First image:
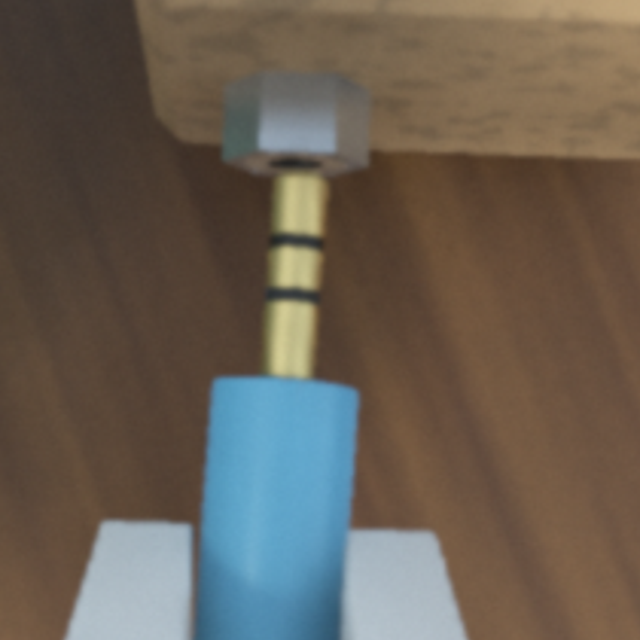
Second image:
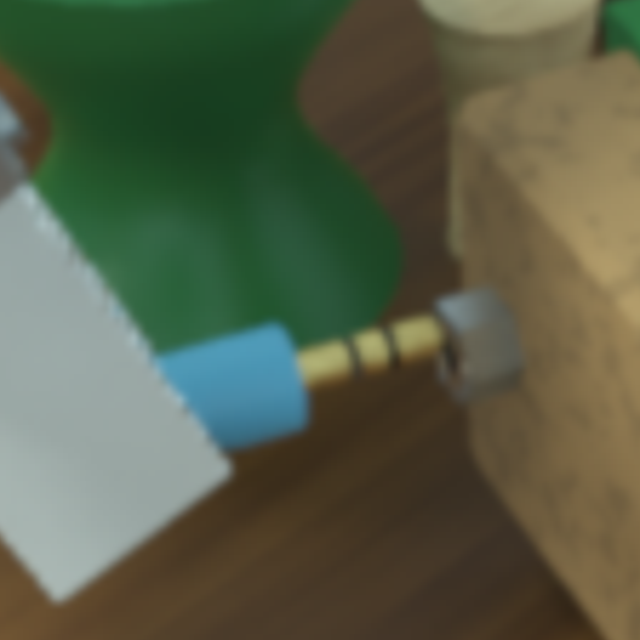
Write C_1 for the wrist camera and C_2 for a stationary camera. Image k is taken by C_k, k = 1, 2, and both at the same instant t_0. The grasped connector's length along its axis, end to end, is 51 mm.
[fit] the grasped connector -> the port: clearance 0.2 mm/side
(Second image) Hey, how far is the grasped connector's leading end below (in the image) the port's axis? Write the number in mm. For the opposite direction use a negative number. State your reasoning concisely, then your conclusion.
Tip at (437, 333), port at (449, 354)
Gap along the axis ≈ 1.3 mm
Pushed straight in, it lands at (450, 329)
Its miss has a component of 24.0 px up in the image
Scale that way ≈ 11.26 px/mm
Offset = 24.0 / 11.26 = 2.1 mm
So: -2.1

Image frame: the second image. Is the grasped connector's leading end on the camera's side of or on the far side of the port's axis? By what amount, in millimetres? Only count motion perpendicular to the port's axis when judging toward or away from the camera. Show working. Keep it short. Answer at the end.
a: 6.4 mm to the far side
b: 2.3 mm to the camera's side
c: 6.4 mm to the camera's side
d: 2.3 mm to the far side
The second image: tip at (437, 333), port at (449, 354)
The first image: tip at (301, 174), port at (295, 163)
Let g be the gap along the axis, d the offset away from the second image's camera, and s the offset downward in the second image
s ≈ -2.1 mm
In the second image it looks 0.5 mm out along the axis: 0.95 g + 0.3 d = 0.5
In the first image it looks 0.5 mm across the axis (right is positive): -0.79 d + 0.61 s = 0.5
Solving: g = 1.2 mm, d = -2.3 mm
So: b

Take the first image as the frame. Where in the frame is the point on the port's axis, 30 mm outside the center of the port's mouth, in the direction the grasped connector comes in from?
(280, 617)

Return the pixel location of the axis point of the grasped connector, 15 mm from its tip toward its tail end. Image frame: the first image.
(284, 402)

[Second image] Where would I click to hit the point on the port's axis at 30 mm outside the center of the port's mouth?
(130, 462)

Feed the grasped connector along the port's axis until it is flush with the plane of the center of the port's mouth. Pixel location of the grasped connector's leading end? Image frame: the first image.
(302, 154)

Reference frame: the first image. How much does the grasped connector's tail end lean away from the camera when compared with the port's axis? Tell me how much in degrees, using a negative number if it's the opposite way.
-1
